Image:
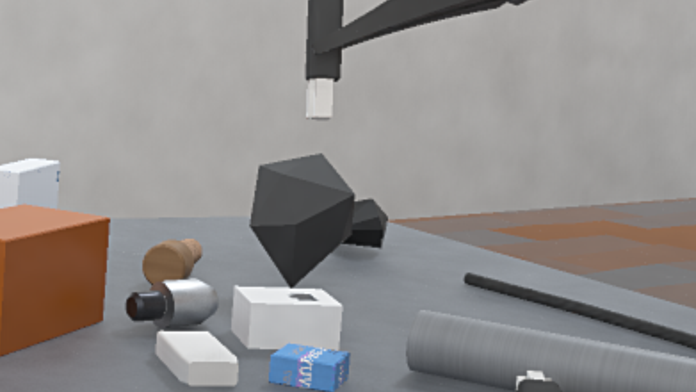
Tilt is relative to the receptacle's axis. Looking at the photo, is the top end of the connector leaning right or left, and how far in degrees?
Left, 3°
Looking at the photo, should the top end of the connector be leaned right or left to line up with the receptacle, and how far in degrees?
Right, 3°
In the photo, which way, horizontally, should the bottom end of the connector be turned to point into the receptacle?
Left
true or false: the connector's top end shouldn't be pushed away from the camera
true
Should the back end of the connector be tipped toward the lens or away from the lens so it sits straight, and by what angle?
Toward the lens, 10°
